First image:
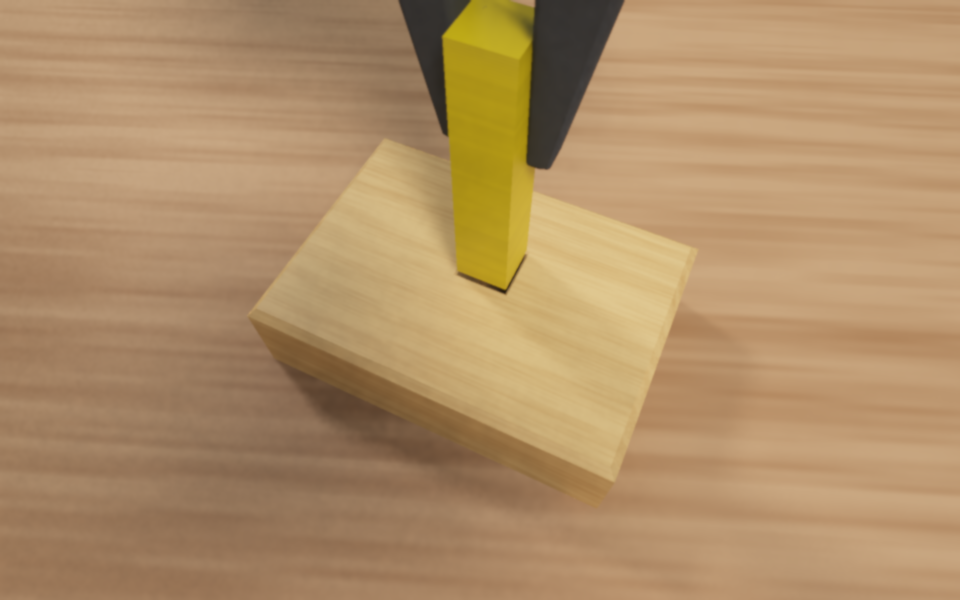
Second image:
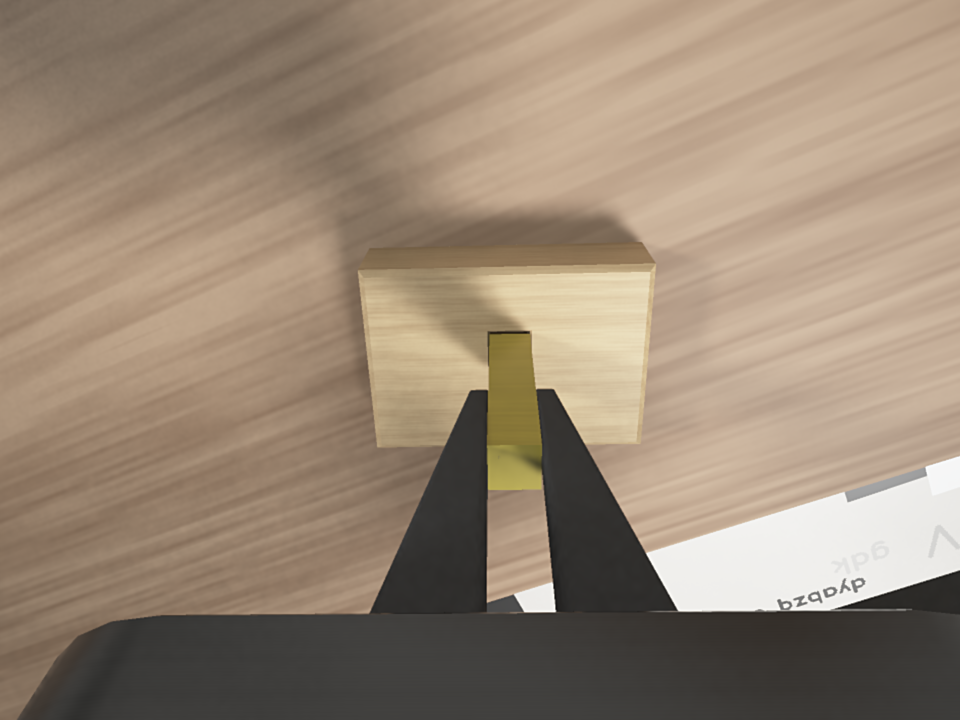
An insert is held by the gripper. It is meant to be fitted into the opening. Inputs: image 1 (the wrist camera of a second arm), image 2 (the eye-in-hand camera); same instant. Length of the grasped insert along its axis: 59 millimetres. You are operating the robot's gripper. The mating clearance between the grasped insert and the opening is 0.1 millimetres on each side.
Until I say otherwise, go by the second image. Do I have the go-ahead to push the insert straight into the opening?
Yes. It's lined up and straight, so slide it straight in.

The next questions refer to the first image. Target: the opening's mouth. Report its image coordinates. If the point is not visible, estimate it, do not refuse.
[492, 263]

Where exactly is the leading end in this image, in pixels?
[492, 260]

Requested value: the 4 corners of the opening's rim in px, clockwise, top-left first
[479, 234], [526, 253], [505, 293], [456, 273]

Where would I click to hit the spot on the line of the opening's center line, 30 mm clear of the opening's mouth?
[494, 170]

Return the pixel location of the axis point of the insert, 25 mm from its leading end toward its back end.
[494, 183]

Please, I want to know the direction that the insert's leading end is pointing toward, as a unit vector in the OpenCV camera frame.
[0.00, 0.52, 0.85]

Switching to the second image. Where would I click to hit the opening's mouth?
[509, 350]

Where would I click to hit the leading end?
[510, 352]

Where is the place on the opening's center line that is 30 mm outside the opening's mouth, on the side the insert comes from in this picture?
[512, 400]

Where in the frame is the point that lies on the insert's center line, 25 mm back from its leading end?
[511, 393]

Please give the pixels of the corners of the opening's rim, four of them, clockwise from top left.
[489, 332], [530, 331], [530, 368], [489, 369]

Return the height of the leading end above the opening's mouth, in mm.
1 mm

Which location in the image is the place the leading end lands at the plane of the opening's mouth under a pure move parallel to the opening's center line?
[509, 350]

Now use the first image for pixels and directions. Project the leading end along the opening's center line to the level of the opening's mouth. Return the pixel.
[492, 263]
